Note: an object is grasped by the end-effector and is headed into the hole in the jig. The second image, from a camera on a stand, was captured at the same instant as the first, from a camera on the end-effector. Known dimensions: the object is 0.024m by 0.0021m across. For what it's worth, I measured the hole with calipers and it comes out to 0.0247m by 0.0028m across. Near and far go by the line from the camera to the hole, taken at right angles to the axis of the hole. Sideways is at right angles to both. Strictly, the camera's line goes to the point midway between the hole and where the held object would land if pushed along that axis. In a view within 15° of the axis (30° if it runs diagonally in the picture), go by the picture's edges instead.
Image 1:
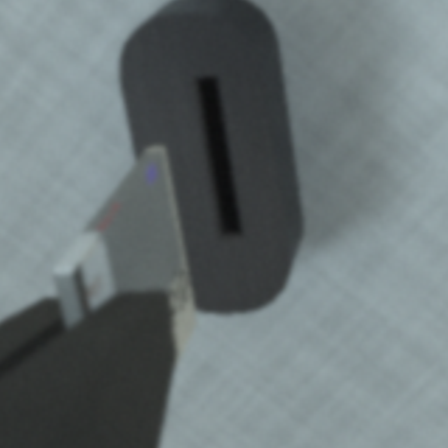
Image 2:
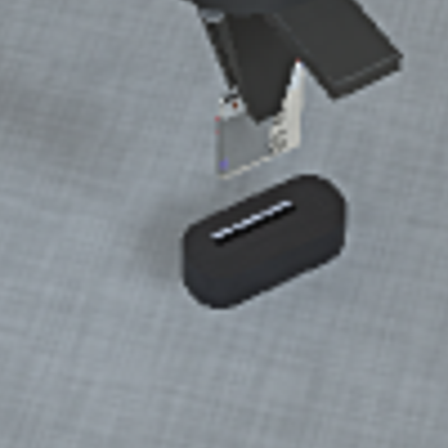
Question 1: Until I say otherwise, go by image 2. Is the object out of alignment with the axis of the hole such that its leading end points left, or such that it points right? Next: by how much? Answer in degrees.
0.0°

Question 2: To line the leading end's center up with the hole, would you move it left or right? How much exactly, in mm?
0 mm

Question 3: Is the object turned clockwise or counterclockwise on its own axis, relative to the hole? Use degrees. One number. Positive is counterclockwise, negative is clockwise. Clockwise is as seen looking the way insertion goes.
0.0
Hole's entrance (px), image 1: (219,159)
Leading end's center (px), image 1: (173,237)
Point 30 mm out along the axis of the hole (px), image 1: (165,249)
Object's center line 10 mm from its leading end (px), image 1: (151,275)
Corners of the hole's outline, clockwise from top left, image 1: (196,80), (215,79), (240,235), (222,236)
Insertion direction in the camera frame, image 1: [0.06, -0.37, 0.93]
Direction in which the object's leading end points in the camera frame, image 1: [0.06, -0.37, 0.93]
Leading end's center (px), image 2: (258,160)
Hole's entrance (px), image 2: (255,222)
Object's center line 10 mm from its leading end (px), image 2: (259,135)
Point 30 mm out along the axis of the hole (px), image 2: (258,152)
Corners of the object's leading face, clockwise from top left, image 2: (216,175), (294,140), (298,145), (220,180)
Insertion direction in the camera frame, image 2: [-0.05, 0.56, 0.82]
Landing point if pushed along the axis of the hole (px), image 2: (255,222)
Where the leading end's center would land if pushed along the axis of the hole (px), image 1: (219,159)

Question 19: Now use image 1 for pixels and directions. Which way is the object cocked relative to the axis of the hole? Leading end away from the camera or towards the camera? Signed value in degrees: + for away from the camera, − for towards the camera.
0.0
